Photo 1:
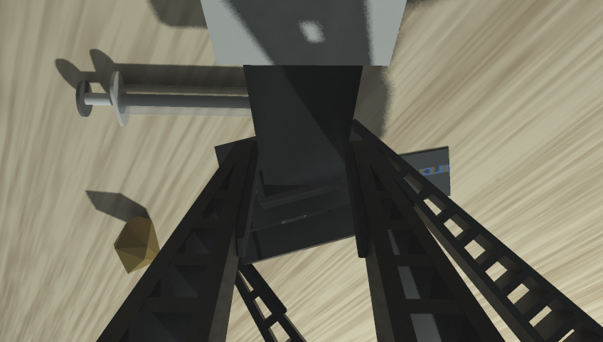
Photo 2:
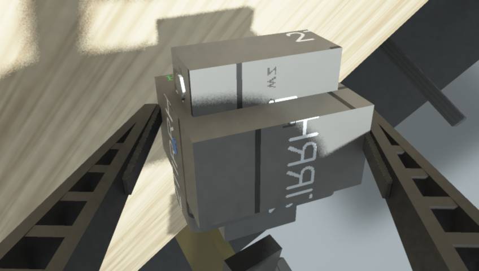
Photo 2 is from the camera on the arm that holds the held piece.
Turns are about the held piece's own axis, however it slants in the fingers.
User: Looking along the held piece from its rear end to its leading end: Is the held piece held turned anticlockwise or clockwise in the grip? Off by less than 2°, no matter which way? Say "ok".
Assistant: Anticlockwise
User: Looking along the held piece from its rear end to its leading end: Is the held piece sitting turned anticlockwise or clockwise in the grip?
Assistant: Anticlockwise
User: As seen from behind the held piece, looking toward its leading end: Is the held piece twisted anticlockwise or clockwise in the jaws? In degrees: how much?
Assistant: Anticlockwise, 24°
